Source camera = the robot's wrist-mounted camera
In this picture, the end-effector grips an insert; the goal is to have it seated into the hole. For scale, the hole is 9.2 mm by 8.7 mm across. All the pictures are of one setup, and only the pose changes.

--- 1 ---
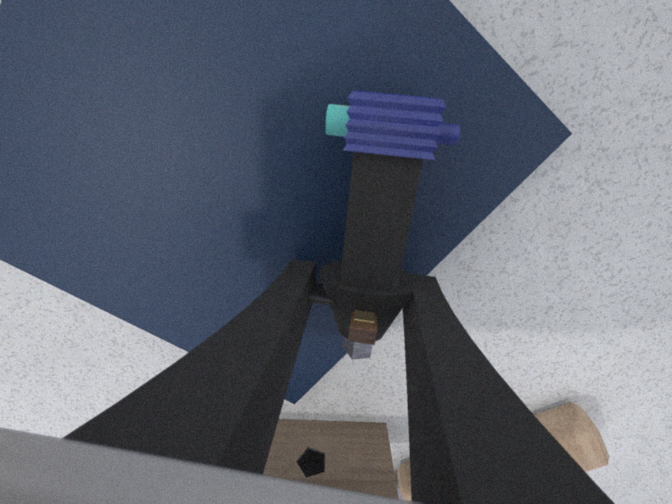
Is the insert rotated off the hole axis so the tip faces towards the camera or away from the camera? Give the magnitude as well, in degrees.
0°
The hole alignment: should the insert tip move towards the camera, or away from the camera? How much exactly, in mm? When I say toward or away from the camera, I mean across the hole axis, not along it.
towards, 2.4 mm
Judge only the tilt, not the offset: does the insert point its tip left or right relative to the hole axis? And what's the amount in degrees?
0°
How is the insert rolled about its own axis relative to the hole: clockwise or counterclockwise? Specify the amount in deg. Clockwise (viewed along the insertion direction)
clockwise, 7°
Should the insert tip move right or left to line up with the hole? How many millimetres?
left, 10.0 mm
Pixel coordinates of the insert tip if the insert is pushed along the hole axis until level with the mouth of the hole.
[342, 458]
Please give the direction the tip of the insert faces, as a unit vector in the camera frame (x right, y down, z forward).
[-0.08, 0.89, 0.45]

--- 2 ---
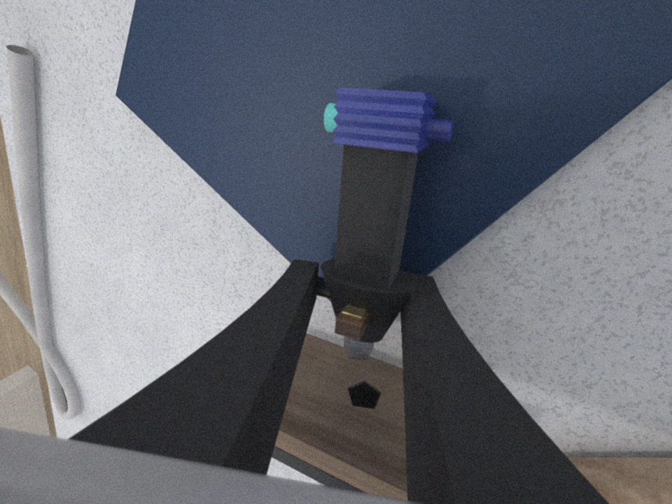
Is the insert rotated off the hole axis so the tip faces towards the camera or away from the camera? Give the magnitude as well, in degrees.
towards, 3°
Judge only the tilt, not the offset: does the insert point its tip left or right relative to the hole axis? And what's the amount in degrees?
right, 1°
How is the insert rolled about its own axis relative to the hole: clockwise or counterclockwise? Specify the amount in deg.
counterclockwise, 2°
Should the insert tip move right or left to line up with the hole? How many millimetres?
right, 3.3 mm
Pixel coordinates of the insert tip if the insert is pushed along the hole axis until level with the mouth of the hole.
[352, 392]
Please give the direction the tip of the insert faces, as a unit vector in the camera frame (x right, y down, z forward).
[-0.07, 0.91, 0.40]

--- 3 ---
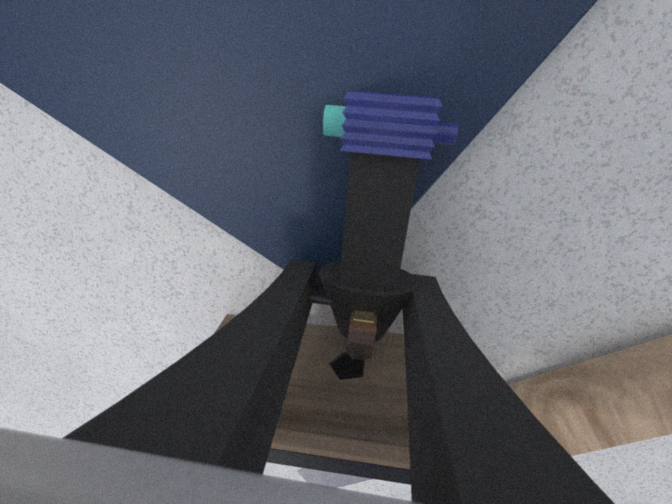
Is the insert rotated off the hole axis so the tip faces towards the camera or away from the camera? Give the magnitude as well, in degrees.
towards, 1°
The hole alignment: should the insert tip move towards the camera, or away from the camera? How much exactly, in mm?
towards, 3.2 mm
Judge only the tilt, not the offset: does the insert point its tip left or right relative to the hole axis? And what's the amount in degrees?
left, 2°
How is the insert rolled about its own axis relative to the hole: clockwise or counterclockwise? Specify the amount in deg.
0°
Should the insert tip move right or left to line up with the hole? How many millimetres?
left, 2.5 mm
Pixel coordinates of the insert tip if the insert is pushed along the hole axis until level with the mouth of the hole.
[357, 357]
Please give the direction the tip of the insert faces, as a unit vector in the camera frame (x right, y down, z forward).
[-0.07, 0.89, 0.45]

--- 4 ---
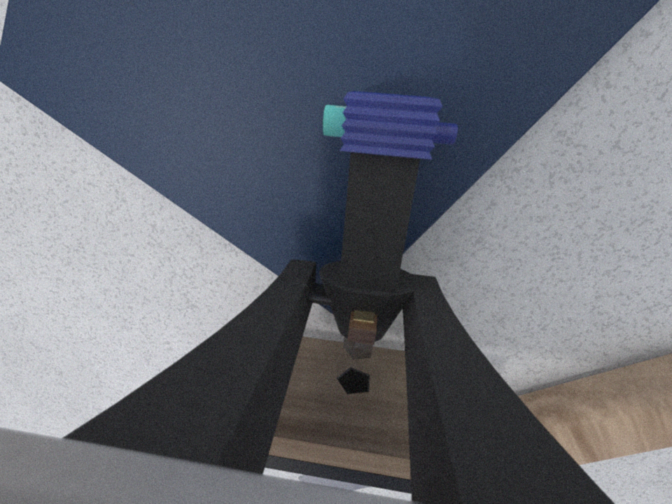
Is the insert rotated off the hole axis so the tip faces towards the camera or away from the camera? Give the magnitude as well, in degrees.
0°
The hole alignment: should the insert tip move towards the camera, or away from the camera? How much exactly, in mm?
0.0 mm
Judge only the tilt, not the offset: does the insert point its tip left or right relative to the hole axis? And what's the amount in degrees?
0°
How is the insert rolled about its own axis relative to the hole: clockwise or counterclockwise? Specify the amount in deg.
0°
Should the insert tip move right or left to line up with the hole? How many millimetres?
0.0 mm
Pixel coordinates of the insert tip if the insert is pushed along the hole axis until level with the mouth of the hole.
[354, 380]
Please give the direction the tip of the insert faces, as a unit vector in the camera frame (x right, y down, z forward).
[-0.07, 0.89, 0.45]

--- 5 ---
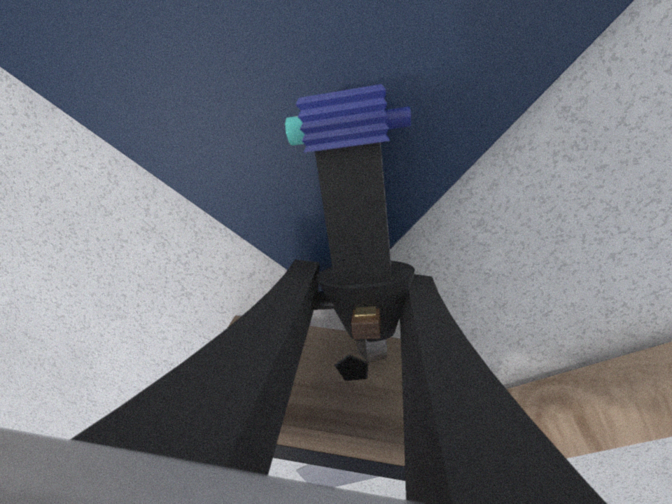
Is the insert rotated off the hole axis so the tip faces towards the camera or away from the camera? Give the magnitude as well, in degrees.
towards, 5°
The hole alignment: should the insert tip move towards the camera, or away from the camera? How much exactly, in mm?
away, 1.0 mm
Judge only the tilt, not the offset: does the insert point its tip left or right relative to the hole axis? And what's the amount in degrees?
right, 13°
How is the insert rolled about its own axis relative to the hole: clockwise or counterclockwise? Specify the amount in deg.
0°
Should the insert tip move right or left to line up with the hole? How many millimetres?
left, 5.1 mm
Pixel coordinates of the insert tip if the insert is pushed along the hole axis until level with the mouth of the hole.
[370, 374]
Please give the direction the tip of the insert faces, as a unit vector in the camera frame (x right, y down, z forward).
[0.14, 0.93, 0.34]

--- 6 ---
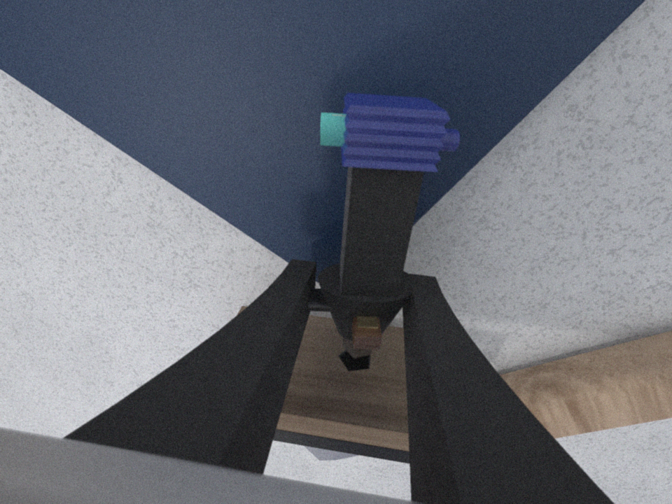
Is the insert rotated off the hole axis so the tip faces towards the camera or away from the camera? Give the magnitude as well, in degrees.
away, 1°
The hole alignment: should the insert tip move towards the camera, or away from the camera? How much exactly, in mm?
away, 2.2 mm
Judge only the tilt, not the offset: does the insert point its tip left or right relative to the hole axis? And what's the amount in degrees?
0°
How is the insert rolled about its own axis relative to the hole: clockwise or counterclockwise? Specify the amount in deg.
counterclockwise, 8°
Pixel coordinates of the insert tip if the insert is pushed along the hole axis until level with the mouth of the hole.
[355, 364]
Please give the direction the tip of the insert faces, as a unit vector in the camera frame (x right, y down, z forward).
[-0.06, 0.84, 0.54]

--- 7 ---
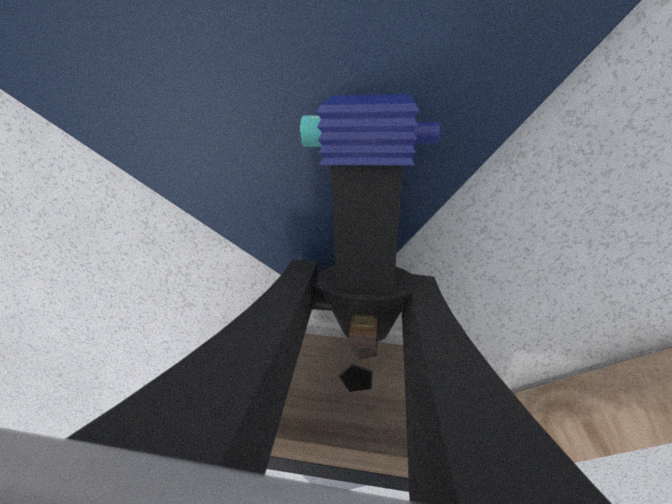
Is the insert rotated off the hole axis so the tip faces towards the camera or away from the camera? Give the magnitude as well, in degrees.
away, 4°
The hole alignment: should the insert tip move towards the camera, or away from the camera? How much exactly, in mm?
towards, 3.2 mm
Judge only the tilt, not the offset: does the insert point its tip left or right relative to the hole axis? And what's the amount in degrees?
right, 4°
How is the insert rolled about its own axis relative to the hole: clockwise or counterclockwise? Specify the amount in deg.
0°
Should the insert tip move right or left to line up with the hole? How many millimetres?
left, 1.4 mm
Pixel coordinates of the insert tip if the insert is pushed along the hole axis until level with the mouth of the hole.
[362, 369]
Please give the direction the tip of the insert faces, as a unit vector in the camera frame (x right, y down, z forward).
[0.03, 0.86, 0.51]
